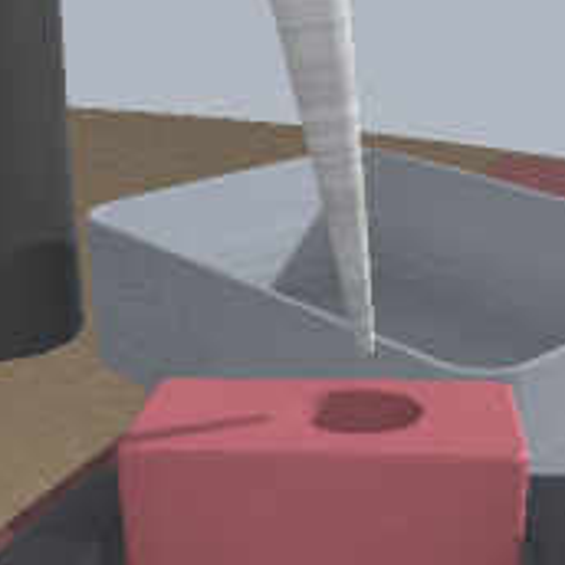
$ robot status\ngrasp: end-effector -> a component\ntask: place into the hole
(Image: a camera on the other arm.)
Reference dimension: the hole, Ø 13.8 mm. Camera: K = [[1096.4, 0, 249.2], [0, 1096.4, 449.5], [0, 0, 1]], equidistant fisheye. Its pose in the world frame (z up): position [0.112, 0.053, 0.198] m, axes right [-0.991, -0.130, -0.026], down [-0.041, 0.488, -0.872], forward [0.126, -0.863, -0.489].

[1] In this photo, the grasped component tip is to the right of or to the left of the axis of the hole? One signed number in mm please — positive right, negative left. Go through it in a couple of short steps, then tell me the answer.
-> Tip at [366, 350], hole at [359, 410]
Gap along the axis ≈ 5.9 mm
Pushed straight in, it lands at [366, 402]
Its miss has a component of 6.5 px right
Scale that way ≈ 9.22 px/mm
Offset = 6.5 / 9.22 = 0.7 mm
Final answer: 0.7

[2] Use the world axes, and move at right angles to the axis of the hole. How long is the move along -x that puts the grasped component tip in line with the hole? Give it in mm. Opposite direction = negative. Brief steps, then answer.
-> Move right ≈ -0.7 mm, along [-1.00, -0.04, 0.02]
Move to the far side ≈ -2.5 mm, along [0.04, -0.99, -0.12]
x: -0.7 × -1.0 + -2.5 × 0.04 = 0.6 mm
Final answer: -0.6

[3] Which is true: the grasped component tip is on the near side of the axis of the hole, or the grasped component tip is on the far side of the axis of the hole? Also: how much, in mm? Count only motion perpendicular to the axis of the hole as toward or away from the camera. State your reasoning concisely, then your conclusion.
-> Tip at [366, 350], hole at [359, 410]
Gap along the axis ≈ 5.9 mm
Pushed straight in, it lands at [366, 402]
Its miss has a component of 8.0 px to the far side
Scale that way ≈ 3.14 px/mm
Offset = 8.0 / 3.14 = 2.5 mm
Final answer: Far side, 2.5 mm

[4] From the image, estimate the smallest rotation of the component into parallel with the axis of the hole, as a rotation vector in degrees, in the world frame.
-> [2, -8, -1]

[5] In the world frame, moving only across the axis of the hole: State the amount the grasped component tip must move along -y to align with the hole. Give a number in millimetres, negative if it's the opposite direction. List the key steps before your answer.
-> Move right ≈ -0.7 mm, along [-1.00, -0.04, 0.02]
Move to the far side ≈ -2.5 mm, along [0.04, -0.99, -0.12]
y: -0.7 × -0.04 + -2.5 × -0.99 = 2.5 mm
Final answer: -2.5

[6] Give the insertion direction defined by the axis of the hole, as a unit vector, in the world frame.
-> [-0.03, 0.12, -0.99]
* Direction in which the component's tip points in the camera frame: [0.17, 0.90, 0.39]
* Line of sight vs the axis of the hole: 70°
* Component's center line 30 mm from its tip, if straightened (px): [362, 68]
